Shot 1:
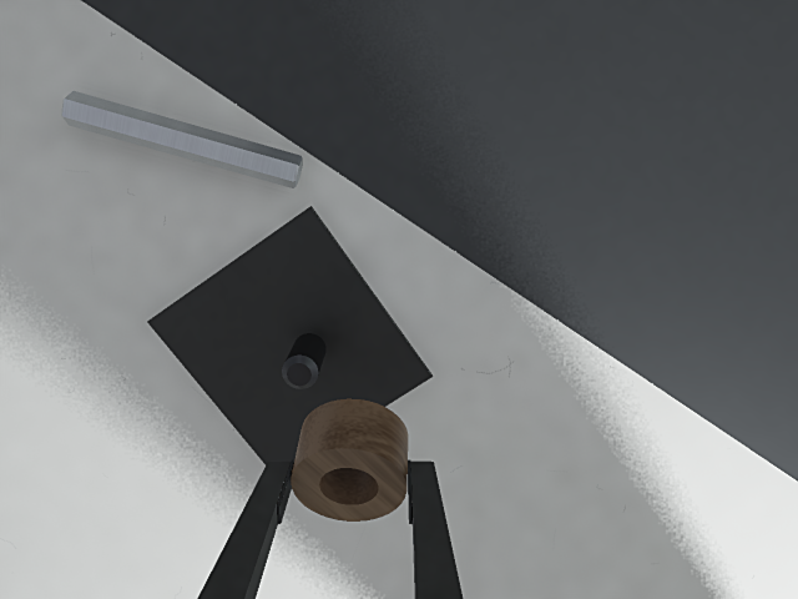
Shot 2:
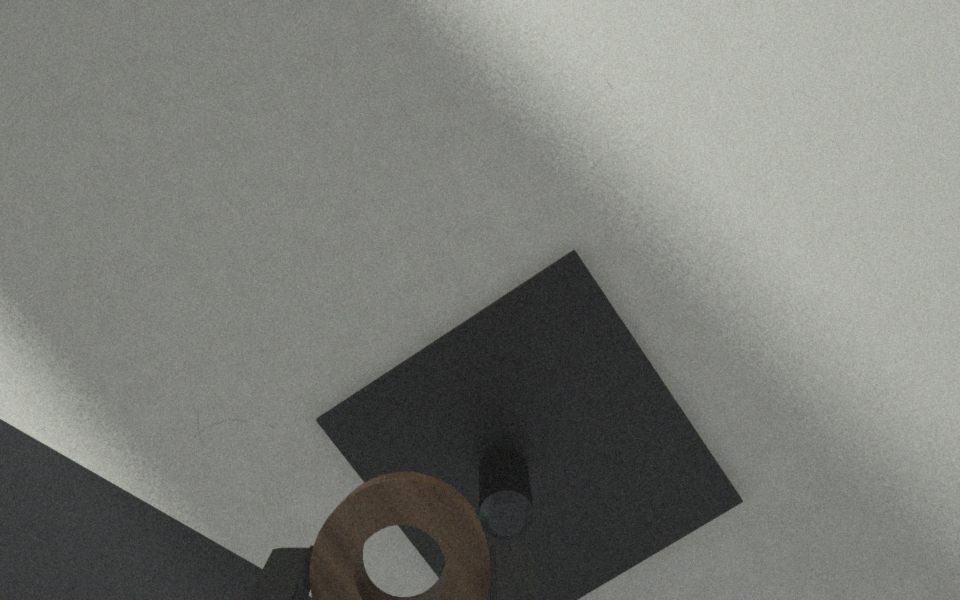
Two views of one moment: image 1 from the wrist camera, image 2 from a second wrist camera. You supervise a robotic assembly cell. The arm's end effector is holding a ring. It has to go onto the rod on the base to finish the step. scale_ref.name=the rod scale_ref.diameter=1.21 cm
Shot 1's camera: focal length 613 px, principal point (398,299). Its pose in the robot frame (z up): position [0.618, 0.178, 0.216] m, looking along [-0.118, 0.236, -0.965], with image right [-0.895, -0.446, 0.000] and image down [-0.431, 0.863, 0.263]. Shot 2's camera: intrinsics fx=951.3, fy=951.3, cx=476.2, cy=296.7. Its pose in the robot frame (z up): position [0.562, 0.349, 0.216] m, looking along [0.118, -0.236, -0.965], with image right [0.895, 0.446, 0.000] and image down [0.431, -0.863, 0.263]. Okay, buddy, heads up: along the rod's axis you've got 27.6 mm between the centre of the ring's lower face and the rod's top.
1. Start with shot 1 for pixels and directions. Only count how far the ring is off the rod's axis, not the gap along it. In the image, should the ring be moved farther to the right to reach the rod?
No

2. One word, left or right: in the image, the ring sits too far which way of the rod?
right

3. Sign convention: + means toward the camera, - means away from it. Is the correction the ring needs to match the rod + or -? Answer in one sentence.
The correction is +.

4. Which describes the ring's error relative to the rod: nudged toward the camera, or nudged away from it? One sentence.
It's nudged away from the camera.

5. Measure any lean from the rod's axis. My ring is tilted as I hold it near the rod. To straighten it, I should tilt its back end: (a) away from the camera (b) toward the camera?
b

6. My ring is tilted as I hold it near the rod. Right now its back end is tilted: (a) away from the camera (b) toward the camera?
a

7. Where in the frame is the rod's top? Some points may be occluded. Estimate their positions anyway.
(299,374)

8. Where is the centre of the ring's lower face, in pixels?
(355,436)

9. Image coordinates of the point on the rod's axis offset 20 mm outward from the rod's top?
(288,400)

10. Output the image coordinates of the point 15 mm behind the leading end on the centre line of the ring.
(349,479)

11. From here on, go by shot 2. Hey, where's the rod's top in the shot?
(506,519)

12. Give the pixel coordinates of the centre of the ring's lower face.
(404,554)

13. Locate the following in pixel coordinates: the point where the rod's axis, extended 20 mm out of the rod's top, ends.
(509,569)

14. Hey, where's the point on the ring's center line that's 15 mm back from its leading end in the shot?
(401,569)

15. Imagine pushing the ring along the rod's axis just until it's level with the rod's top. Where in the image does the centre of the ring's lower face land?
(414,487)

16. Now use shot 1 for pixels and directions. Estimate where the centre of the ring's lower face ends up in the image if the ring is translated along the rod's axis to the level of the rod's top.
(360,396)

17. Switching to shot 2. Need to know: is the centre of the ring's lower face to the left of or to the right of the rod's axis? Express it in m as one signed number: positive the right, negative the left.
-0.020

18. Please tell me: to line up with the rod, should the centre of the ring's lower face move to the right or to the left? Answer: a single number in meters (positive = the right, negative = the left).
0.020

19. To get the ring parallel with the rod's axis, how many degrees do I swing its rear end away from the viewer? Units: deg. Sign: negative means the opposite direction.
21
